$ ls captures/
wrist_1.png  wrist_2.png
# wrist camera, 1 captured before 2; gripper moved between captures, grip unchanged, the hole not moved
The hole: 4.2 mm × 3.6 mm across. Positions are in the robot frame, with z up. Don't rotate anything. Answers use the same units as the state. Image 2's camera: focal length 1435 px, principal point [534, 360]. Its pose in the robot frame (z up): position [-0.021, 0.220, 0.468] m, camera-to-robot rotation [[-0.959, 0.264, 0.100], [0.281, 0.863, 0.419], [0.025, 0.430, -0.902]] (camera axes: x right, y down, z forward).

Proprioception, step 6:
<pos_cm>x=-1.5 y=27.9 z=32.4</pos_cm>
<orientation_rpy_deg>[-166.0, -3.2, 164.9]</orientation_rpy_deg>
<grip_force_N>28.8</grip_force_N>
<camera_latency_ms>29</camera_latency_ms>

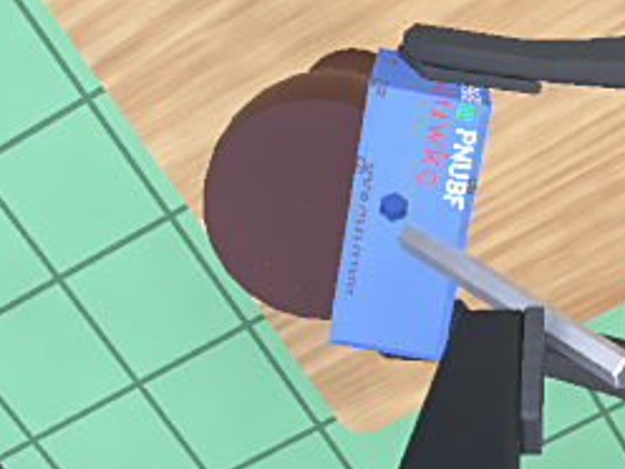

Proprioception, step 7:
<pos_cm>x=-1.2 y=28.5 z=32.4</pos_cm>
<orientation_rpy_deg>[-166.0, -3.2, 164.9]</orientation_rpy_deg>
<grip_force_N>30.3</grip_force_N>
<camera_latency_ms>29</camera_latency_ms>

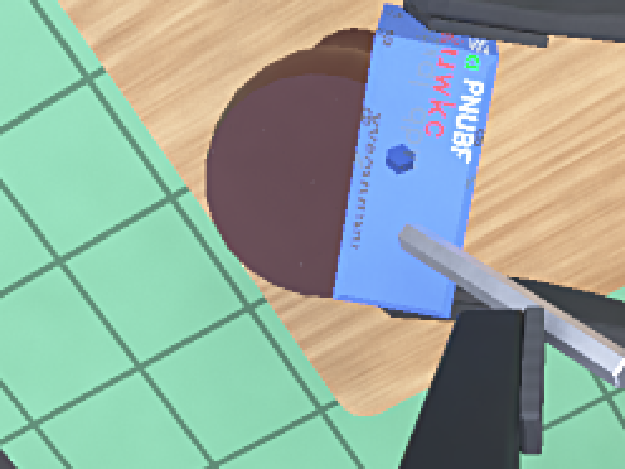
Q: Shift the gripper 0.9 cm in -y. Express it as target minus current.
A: x=0.0 y=-0.9 z=0.0
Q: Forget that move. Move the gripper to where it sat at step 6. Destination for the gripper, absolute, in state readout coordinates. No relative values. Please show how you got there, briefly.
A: Now at x=-1.2 y=28.5 z=32.4
Move by x=-0.3 y=-0.6 z=0.0
x: -1.2 - 0.3 = -1.5
y: 28.5 - 0.6 = 27.9
z: 32.4 + 0.0 = 32.4
Answer: x=-1.5 y=27.9 z=32.4
